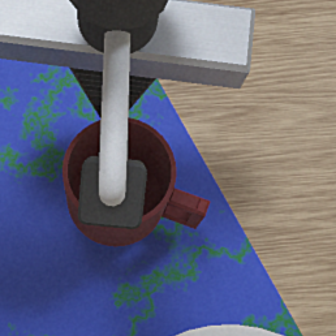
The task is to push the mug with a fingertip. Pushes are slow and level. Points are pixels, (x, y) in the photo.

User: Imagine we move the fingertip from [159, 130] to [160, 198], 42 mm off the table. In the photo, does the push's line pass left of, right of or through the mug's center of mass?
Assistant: Right of it

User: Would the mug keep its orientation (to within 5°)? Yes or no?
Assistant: No
